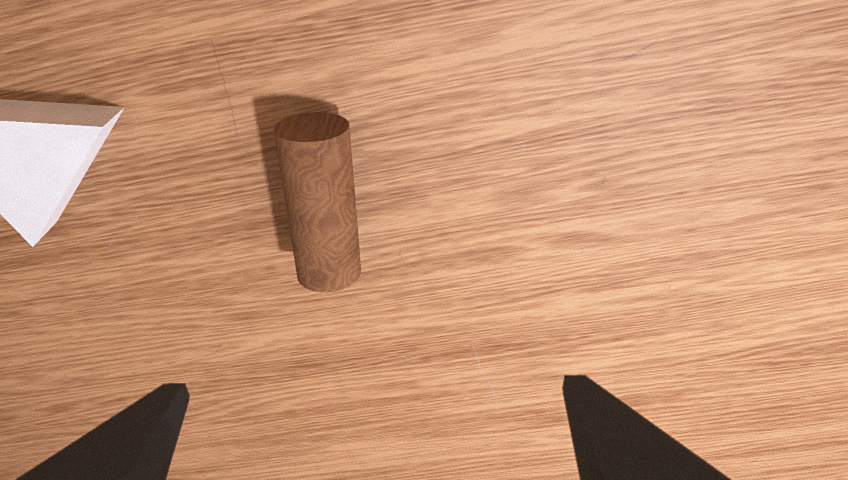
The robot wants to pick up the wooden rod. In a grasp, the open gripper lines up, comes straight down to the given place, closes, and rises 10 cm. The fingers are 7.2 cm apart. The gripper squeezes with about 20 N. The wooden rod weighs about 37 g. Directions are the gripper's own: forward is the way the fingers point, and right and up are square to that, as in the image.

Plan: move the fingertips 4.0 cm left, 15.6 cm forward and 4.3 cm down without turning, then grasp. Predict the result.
It's held firmly, and lifts cleanly.

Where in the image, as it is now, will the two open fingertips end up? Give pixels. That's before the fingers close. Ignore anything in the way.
(235, 190) and (393, 186)

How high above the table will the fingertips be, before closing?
1.6 cm
